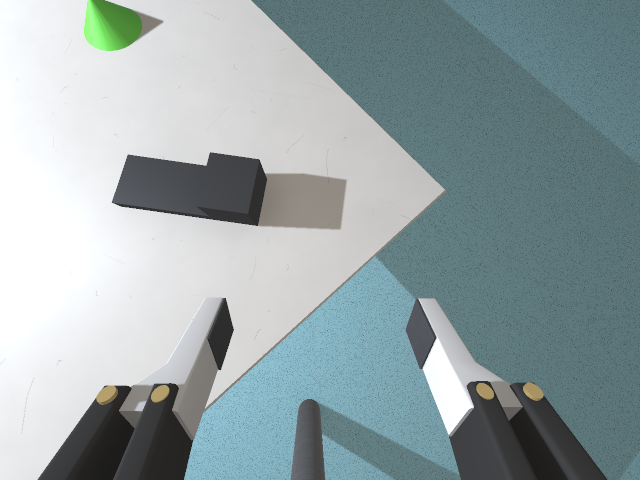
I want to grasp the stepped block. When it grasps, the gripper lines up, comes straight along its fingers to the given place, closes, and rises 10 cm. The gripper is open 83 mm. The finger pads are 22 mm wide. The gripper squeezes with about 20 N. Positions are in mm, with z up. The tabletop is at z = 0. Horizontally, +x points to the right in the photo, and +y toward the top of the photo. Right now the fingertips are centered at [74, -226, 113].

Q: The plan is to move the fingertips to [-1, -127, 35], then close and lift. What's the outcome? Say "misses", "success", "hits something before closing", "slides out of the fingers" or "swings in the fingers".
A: success

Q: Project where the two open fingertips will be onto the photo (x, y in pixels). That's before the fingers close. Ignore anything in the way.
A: [178, 183] and [278, 185]

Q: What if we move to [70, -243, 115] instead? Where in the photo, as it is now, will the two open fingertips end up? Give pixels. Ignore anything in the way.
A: [216, 354] and [405, 354]

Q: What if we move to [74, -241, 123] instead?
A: [220, 354] and [421, 353]

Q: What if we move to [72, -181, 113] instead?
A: [233, 219] and [400, 221]

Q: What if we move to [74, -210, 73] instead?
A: [252, 282] and [383, 283]
